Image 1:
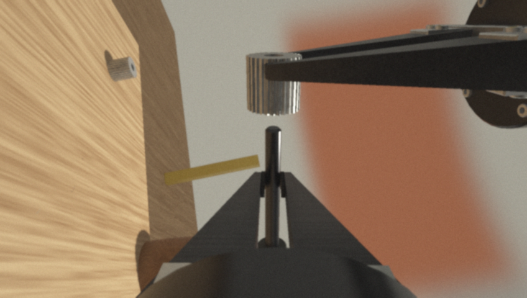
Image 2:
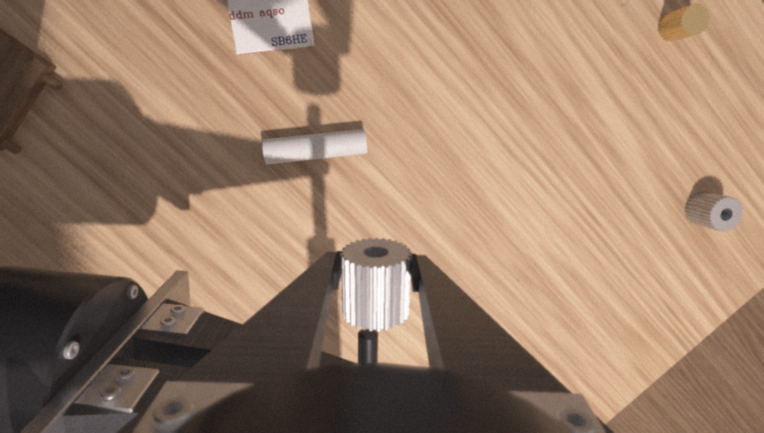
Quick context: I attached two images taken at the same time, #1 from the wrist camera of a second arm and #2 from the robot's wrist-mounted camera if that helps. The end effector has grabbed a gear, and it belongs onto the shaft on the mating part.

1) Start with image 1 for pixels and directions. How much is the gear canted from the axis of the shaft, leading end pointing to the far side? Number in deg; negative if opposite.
0.0
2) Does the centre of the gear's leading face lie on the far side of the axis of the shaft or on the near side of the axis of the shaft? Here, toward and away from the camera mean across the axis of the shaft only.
far side
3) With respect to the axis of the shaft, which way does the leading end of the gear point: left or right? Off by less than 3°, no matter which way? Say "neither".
neither
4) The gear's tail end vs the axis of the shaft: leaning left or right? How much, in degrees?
0.0°
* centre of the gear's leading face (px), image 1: (273, 108)
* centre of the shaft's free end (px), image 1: (273, 127)
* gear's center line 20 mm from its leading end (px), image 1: (273, 58)
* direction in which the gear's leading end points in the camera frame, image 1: [0.00, 0.92, 0.39]
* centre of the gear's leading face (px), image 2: (375, 311)
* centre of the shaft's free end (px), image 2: (367, 331)
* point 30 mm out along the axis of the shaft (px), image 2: (367, 248)
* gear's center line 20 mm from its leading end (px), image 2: (375, 255)
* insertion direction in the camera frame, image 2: [-0.01, 0.93, 0.37]
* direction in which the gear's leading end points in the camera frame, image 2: [-0.01, 0.93, 0.37]
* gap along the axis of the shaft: 8 mm
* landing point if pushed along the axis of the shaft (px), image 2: (375, 331)
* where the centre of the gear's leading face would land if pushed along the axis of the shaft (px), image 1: (273, 125)
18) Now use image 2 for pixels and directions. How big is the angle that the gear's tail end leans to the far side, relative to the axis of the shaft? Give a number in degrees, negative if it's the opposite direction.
0.0
